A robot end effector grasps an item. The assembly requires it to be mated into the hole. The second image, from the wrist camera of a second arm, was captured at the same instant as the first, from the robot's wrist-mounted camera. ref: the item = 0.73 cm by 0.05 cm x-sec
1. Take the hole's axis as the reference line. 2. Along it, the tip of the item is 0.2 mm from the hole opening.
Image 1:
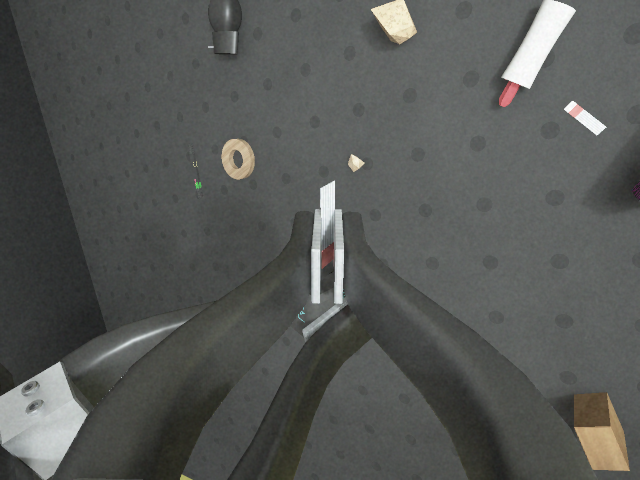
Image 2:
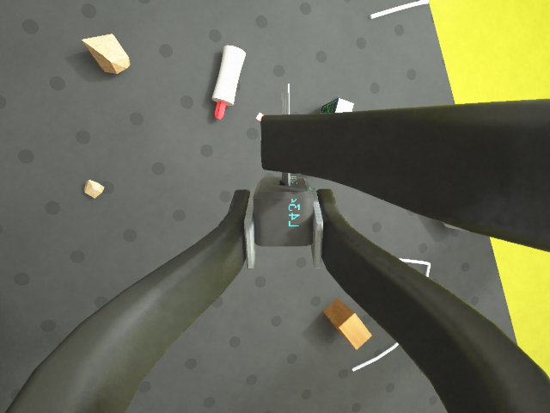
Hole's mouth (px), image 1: (331, 270)
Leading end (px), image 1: (327, 274)
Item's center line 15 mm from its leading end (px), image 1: (327, 231)
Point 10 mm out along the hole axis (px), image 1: (331, 242)
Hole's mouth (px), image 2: (282, 182)
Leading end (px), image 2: (285, 183)
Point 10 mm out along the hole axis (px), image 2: (282, 151)
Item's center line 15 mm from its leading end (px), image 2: (285, 135)
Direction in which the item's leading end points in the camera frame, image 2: [0.01, 0.96, 0.27]
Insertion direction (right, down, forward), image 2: [0.01, 0.96, 0.27]
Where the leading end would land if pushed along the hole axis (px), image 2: (285, 184)
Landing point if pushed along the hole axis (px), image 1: (327, 274)
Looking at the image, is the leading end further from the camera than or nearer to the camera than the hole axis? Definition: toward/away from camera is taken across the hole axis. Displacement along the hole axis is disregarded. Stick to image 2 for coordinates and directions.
Nearer
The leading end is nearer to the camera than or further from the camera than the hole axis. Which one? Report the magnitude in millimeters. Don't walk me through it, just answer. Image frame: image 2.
Nearer, 2.5 mm
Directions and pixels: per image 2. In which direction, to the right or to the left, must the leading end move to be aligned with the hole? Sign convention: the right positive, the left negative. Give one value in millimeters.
-1.0
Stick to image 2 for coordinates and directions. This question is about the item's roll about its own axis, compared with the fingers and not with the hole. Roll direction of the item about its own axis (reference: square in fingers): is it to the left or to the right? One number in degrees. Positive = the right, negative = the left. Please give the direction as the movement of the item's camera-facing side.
-31
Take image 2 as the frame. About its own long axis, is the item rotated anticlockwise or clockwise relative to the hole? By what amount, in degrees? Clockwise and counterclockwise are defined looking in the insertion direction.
Anticlockwise, 17°
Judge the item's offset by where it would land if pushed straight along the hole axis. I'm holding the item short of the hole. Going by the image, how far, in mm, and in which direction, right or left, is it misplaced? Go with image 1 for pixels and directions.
1.1 mm, left
